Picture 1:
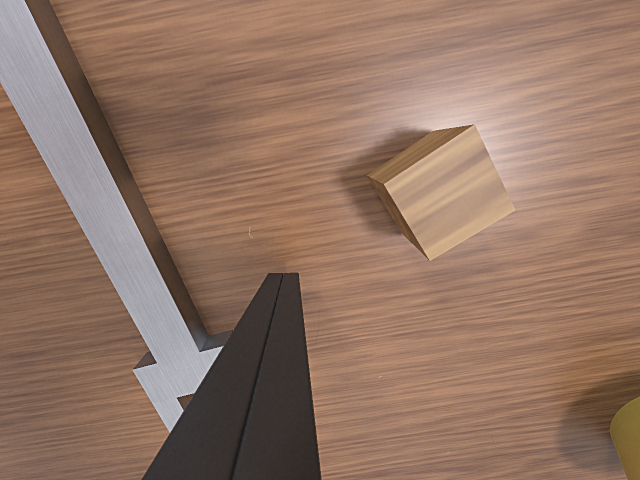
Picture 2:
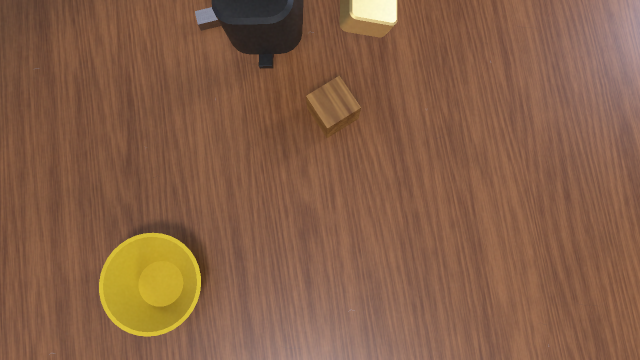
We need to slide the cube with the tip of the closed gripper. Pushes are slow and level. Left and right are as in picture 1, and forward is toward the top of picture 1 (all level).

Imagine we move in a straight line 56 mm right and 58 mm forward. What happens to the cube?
It slides, and turns clockwise by about 45° (seen from above).
